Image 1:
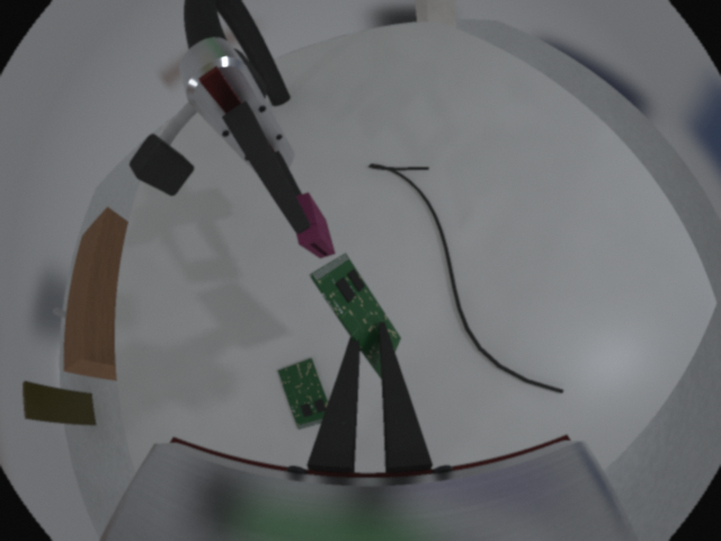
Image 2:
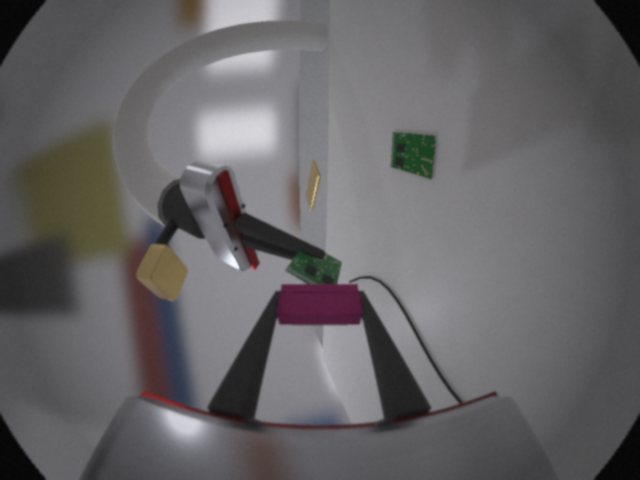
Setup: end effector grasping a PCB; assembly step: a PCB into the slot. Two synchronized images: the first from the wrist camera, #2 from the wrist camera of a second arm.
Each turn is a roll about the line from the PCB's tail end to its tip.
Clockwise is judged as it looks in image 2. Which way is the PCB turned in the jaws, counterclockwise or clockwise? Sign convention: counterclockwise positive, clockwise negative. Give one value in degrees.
-23

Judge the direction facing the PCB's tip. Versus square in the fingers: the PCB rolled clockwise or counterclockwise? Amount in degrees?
clockwise, 23°

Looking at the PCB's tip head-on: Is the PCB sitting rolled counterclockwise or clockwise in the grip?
clockwise
